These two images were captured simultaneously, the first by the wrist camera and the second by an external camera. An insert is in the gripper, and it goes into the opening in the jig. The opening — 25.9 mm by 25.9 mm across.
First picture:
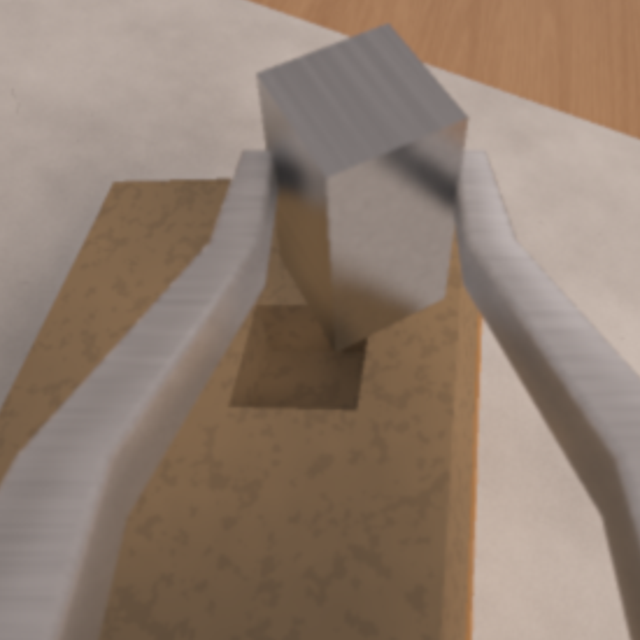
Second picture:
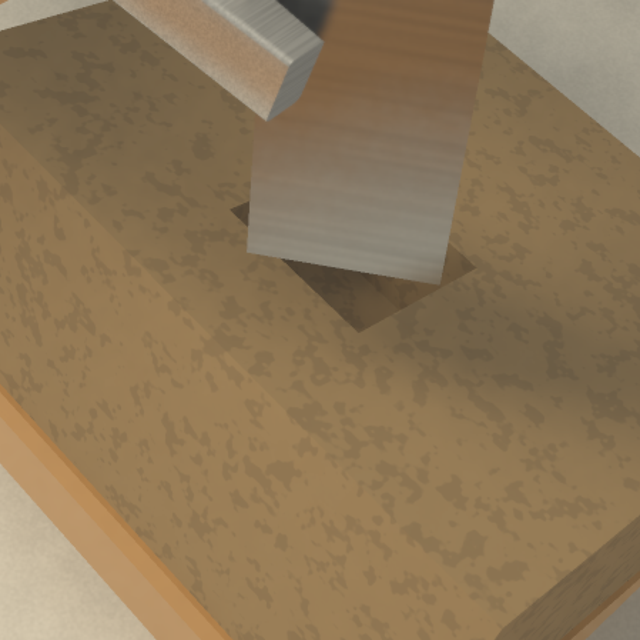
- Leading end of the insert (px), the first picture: [360, 277]
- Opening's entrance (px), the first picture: [303, 353]
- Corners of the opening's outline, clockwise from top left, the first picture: [256, 304], [373, 304], [357, 410], [227, 407]
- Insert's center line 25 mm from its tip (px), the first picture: [360, 200]
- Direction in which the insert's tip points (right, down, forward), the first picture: [0.00, 0.64, 0.77]
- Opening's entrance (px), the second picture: [355, 239]
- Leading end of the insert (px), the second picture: [356, 205]
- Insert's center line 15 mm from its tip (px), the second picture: [369, 109]
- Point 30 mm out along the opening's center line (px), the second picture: [431, 70]
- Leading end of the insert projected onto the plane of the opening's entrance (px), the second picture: [315, 298]
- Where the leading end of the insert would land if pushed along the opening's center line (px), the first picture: [373, 332]
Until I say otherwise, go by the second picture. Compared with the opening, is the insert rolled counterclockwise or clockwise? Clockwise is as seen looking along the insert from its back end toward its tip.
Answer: Counterclockwise
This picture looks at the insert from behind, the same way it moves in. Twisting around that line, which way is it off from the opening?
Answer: Counterclockwise.
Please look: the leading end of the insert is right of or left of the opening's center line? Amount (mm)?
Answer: Left, 1.7 mm
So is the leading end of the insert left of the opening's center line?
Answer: Yes
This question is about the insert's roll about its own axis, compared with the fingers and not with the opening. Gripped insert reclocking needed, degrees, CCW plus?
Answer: -29°
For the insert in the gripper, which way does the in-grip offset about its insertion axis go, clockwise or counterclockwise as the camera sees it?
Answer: counterclockwise
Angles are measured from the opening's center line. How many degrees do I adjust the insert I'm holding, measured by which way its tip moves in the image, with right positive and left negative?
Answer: -13°
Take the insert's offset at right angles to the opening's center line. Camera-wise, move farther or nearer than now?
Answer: Farther
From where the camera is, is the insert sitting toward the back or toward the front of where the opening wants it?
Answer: front
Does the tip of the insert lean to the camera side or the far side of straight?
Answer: It leans to the far side, by 4°.
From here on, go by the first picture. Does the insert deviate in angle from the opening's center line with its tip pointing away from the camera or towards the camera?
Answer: Away
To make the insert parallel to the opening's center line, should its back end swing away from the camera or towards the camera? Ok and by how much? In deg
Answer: Away, 12 degrees
